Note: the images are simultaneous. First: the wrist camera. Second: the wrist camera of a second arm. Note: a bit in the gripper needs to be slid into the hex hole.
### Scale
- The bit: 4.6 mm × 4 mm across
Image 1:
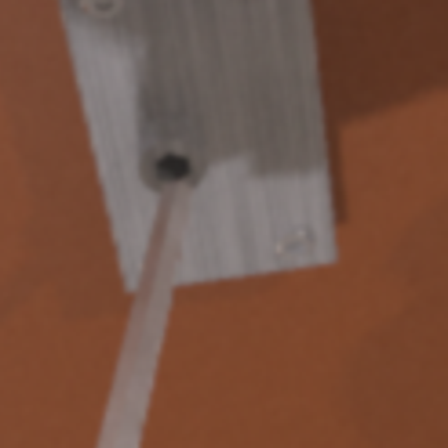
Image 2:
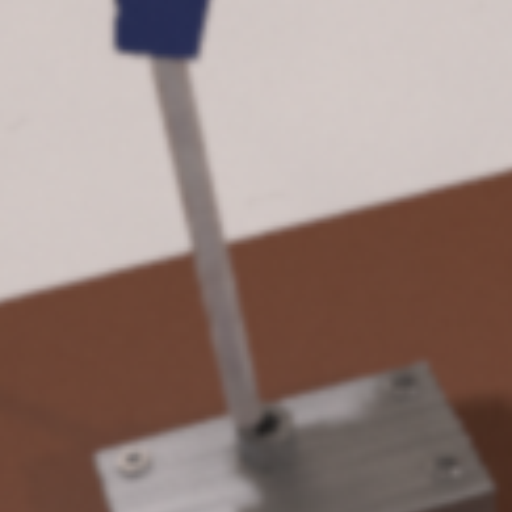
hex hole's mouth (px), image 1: (172, 168)
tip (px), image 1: (178, 192)
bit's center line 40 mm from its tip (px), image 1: (123, 422)
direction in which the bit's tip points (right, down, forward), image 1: [0.19, -0.71, 0.67]
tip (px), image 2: (247, 420)
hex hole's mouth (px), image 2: (264, 424)
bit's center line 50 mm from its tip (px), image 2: (173, 84)
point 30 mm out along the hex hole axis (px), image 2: (234, 259)
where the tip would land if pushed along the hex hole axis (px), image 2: (248, 430)
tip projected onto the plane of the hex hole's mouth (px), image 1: (177, 183)

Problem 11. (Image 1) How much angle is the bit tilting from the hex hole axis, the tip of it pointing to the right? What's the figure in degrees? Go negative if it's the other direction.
11

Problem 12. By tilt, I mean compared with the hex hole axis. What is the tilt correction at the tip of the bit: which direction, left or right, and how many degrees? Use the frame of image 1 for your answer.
Left, 11°

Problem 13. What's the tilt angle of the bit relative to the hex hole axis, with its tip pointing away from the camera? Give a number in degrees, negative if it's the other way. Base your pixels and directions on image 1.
-1

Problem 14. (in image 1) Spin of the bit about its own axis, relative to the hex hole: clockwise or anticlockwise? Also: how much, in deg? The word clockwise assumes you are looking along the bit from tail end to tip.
Unclear from this view: somewhere between 29° clockwise and 1° anticlockwise. A closer look or another angle would help.

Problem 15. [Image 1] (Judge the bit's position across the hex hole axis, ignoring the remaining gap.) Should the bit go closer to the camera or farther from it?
Closer

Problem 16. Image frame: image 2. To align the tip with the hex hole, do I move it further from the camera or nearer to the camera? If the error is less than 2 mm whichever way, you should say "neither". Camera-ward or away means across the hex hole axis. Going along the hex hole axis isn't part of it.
neither

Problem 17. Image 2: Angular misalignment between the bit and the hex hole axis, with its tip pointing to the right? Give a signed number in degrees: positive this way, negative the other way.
1
